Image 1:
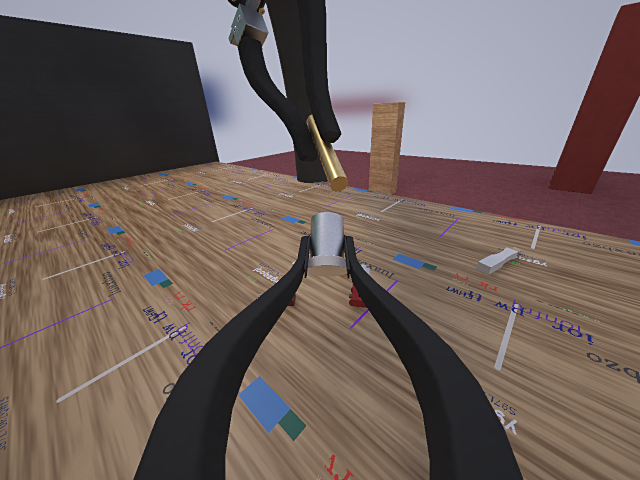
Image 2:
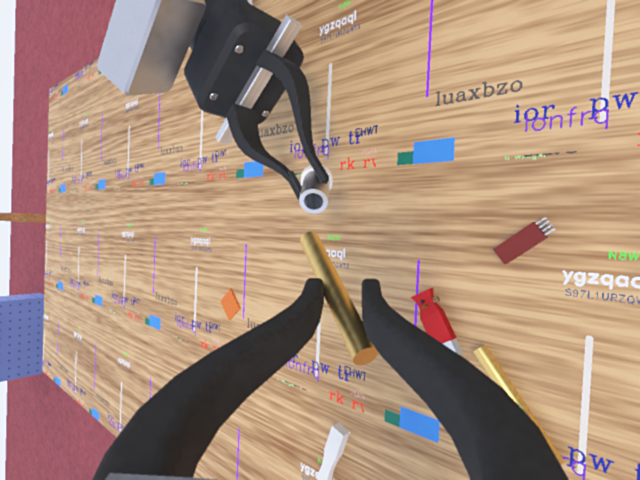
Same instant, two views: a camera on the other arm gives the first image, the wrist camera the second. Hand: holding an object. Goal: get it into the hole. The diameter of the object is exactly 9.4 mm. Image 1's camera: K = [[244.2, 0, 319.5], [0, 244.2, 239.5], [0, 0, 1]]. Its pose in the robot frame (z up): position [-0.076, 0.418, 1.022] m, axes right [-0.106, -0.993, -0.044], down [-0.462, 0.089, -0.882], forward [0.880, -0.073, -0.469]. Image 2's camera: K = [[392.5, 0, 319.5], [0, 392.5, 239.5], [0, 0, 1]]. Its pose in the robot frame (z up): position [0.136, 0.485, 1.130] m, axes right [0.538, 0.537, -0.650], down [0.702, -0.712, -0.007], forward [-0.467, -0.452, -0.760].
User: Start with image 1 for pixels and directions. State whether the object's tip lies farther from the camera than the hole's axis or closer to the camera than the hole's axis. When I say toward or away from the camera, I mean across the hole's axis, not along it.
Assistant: farther
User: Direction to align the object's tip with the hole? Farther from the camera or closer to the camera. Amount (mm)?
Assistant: closer, 4.3 mm
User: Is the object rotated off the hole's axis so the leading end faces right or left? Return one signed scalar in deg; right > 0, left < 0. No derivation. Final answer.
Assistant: 13
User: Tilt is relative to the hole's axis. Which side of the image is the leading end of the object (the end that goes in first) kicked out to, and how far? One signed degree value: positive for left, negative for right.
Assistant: -13°
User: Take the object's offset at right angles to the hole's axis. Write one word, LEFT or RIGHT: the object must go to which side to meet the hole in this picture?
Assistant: LEFT
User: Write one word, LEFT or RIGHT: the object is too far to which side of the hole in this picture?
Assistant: RIGHT
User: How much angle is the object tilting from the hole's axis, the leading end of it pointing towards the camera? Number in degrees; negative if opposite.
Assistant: 17
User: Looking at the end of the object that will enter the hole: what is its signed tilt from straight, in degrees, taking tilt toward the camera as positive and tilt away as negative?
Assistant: 17°
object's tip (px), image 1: (339, 184)
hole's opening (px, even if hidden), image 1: (327, 220)
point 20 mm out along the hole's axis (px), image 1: (327, 183)
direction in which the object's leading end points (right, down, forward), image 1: [0.20, 0.75, -0.63]
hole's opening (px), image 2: (313, 201)
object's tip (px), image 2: (309, 239)
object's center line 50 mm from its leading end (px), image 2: (345, 314)
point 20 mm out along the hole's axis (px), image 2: (310, 224)
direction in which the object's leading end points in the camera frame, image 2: [-0.30, -0.58, 0.76]
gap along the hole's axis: 22.4 mm
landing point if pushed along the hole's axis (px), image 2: (313, 213)
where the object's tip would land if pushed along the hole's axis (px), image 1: (339, 224)
